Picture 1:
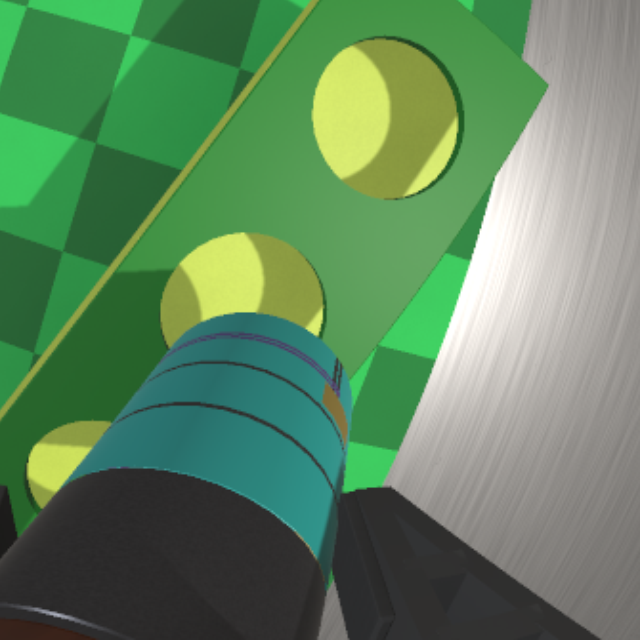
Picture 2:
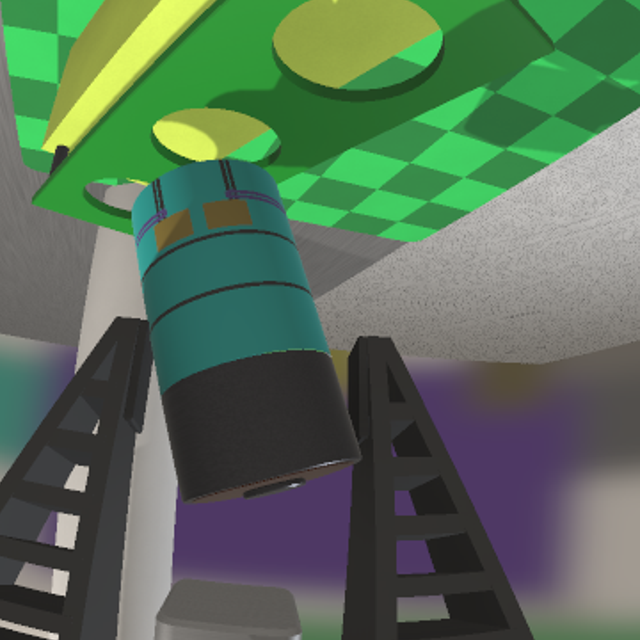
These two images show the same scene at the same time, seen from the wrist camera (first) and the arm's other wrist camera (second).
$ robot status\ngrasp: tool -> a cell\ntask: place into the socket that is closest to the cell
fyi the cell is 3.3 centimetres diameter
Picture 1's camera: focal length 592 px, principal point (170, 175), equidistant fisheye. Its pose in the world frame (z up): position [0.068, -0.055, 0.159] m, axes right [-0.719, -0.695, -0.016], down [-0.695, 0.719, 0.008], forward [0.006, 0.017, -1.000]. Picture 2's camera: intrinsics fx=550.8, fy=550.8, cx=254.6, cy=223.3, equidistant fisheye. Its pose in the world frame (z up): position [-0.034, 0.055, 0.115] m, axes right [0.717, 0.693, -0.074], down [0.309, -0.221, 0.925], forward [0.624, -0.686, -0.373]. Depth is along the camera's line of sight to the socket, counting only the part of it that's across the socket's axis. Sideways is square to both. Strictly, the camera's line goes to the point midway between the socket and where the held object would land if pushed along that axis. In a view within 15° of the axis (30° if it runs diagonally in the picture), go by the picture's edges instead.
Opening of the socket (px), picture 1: (244, 316)
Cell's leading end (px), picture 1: (253, 401)
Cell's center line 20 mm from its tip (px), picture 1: (223, 472)
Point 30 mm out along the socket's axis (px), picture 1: (265, 365)
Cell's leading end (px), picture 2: (205, 206)
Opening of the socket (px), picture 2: (215, 144)
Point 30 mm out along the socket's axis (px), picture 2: (202, 257)
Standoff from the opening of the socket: 21.2 mm
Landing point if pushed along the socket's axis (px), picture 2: (215, 125)
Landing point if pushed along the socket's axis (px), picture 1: (240, 361)
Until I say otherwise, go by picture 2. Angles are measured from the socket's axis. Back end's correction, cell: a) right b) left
b
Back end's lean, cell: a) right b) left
a
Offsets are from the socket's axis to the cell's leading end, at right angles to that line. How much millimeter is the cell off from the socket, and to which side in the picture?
0.7 mm to the left
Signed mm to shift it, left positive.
-0.7 mm
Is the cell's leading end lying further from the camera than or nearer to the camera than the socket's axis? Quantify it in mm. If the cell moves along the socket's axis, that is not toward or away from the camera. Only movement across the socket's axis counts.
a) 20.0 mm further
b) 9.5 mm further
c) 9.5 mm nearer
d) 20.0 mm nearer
c
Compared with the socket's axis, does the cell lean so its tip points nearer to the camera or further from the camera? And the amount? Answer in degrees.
12 degrees further
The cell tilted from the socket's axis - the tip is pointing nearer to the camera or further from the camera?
Further
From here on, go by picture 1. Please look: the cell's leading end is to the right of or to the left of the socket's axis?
Left
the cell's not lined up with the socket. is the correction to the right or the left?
to the right
